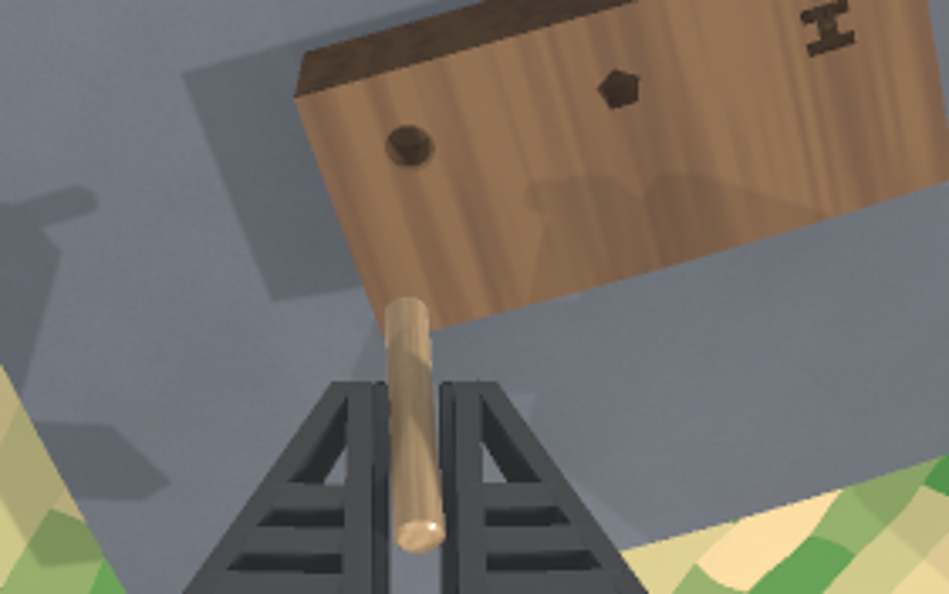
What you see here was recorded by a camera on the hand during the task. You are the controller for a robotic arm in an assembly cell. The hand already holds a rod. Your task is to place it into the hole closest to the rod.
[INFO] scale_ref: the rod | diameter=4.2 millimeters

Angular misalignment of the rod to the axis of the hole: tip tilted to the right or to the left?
left
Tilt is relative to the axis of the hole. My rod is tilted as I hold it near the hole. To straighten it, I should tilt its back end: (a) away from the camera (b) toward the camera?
b
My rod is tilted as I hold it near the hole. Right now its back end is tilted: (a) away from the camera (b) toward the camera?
a
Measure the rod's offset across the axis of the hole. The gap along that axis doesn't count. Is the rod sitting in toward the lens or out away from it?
out
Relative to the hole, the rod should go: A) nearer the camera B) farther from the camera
A
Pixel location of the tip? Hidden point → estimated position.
(405, 310)
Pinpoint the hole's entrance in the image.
(408, 148)
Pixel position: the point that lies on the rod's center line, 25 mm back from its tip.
(417, 502)
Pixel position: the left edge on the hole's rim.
(385, 148)
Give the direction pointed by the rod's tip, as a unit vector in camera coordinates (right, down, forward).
[-0.05, -0.45, 0.89]
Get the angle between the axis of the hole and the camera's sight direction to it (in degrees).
25 degrees
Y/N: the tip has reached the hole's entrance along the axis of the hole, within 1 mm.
no
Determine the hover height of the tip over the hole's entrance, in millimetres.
24.1 mm
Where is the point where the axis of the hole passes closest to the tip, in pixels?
(406, 255)
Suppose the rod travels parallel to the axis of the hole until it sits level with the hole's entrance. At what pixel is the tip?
(407, 198)
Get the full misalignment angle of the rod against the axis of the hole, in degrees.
9 degrees
